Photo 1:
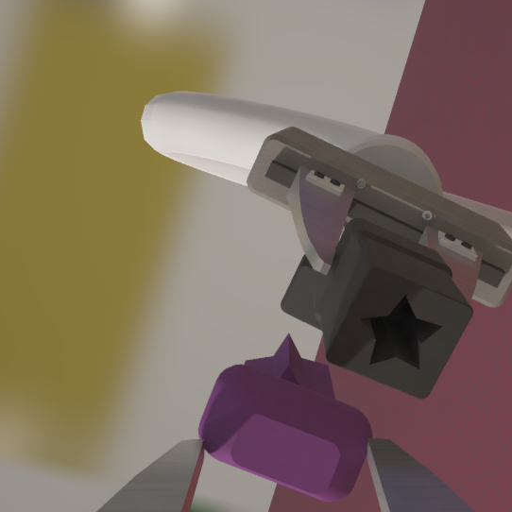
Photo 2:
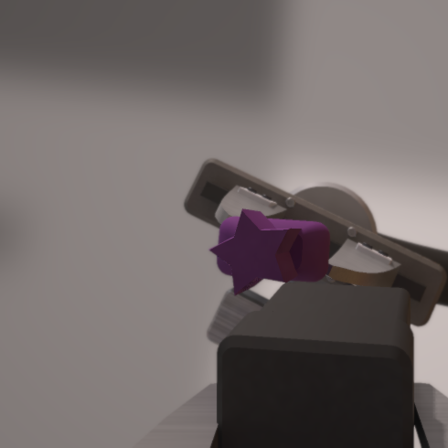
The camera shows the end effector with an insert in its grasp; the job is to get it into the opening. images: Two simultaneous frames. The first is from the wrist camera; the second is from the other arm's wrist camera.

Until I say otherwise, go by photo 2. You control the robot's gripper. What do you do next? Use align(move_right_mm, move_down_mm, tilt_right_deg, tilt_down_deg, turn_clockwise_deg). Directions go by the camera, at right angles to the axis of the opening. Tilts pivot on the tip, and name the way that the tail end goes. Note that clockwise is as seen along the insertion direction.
align(24.4, 21.0, 5, -10, 2)
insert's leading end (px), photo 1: (285, 375)
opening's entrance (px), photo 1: (399, 335)
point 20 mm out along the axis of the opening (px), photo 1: (414, 373)
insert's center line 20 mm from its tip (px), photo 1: (285, 403)
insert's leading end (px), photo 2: (251, 252)
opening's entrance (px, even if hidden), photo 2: (343, 347)
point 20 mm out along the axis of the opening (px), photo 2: (353, 320)
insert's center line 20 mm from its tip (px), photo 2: (265, 250)
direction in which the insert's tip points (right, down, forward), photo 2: [-0.08, -0.18, -0.98]
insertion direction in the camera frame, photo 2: [-0.18, 0.00, -0.98]
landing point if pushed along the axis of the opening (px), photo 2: (246, 256)
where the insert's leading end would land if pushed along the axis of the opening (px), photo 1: (285, 366)
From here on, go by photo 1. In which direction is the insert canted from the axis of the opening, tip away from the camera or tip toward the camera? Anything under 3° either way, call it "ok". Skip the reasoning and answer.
away
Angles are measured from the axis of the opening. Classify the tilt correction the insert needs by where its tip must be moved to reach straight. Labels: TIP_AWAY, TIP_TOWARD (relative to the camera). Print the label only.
TIP_TOWARD
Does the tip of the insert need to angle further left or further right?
Further right
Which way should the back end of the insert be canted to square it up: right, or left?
It should be canted left.
